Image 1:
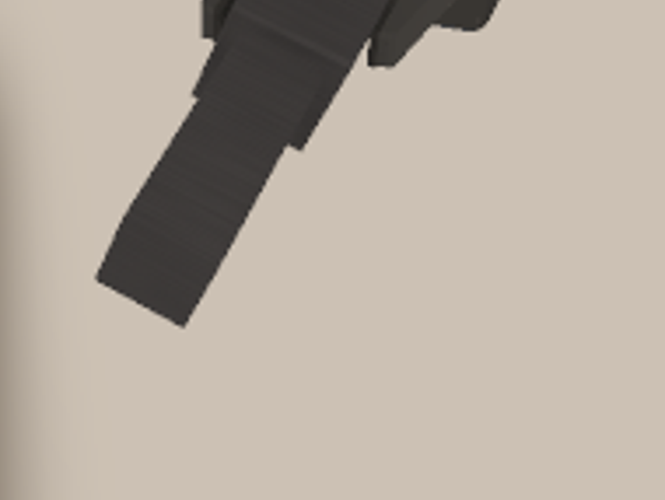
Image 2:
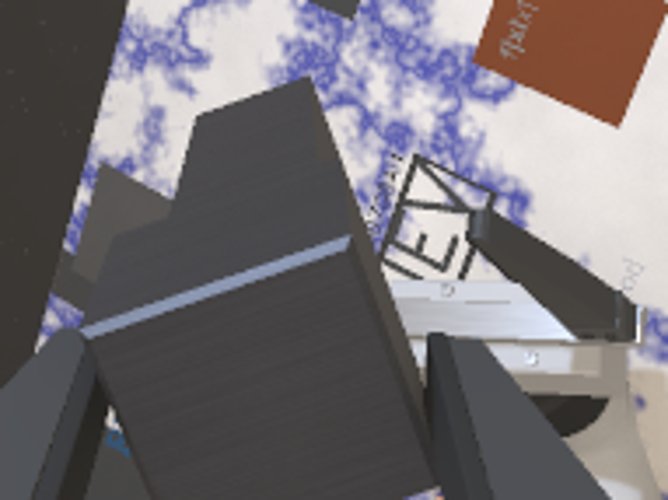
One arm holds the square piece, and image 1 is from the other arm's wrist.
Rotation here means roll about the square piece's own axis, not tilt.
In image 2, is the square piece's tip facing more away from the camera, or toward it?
away
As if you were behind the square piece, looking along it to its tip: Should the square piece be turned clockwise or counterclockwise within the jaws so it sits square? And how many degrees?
clockwise, 22 deg
